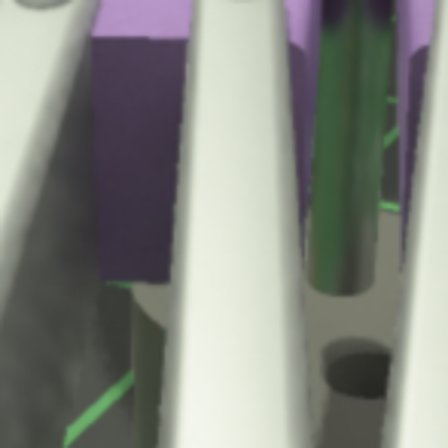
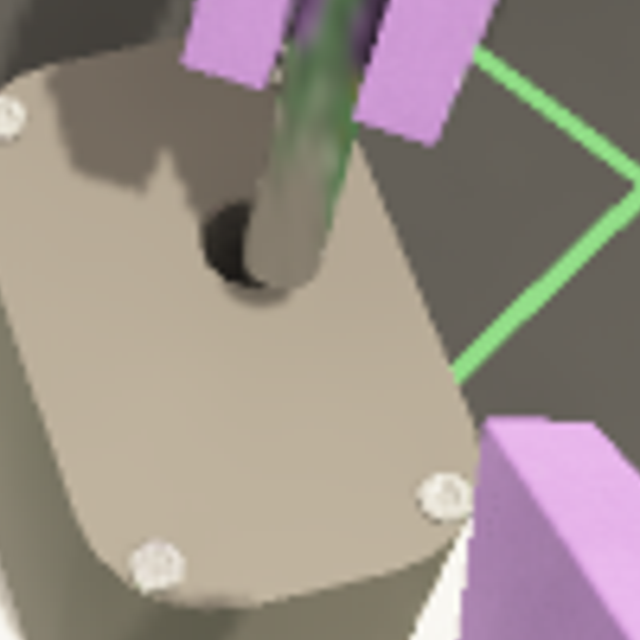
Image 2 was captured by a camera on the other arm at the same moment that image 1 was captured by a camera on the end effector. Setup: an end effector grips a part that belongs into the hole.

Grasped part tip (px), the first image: [340, 278]
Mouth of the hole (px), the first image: [369, 371]
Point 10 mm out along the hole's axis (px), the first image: [372, 286]
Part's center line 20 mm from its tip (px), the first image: [350, 112]
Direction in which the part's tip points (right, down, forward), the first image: [-0.07, 0.94, 0.33]
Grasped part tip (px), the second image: [282, 256]
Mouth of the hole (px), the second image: [253, 241]
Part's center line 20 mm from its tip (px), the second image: [315, 122]
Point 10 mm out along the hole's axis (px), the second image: [269, 184]
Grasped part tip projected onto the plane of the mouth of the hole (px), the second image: [269, 300]
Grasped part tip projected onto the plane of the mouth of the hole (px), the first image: [338, 343]

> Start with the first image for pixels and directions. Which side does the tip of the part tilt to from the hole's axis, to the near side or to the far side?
Far side

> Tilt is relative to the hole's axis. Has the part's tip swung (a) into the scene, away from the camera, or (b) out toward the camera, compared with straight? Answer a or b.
a

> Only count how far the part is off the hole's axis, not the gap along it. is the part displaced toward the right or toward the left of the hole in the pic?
toward the left

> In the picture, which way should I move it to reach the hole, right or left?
right

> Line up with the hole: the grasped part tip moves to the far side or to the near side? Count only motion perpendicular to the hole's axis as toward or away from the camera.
Near side

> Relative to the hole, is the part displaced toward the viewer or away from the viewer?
Away from the viewer
